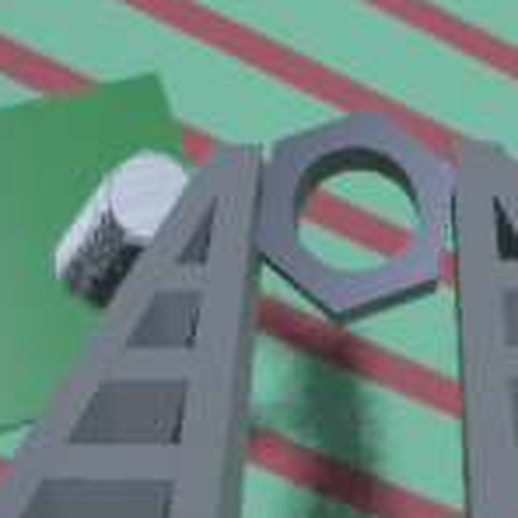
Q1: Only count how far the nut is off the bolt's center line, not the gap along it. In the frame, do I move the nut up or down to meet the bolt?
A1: up
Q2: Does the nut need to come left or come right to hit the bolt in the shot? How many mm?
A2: Left, 14 mm
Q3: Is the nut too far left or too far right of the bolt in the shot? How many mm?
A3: Right, 14 mm
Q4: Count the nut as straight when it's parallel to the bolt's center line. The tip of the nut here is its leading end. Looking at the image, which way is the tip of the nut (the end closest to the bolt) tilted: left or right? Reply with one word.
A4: right
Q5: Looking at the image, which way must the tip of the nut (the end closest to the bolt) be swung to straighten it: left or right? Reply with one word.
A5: left
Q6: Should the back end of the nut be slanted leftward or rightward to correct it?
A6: It should be slanted rightward.
